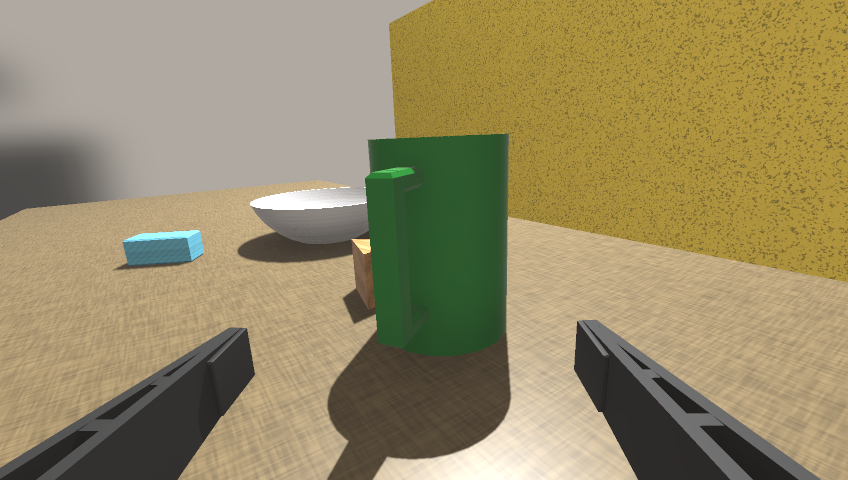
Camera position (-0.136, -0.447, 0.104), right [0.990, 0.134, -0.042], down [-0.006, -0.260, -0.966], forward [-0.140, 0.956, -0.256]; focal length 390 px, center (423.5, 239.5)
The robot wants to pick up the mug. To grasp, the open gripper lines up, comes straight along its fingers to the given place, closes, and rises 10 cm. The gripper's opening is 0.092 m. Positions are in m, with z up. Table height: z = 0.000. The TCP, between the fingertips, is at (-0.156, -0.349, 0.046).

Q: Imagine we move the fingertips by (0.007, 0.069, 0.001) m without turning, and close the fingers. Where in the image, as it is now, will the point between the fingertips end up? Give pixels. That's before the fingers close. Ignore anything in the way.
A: (451, 266)

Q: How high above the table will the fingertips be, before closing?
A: 0.046 m

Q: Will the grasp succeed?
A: Yes.

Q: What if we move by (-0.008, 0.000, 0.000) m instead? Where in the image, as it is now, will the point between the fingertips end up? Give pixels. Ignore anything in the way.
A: (383, 347)

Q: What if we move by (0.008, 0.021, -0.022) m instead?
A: (445, 375)

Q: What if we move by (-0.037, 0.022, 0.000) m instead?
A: (318, 312)
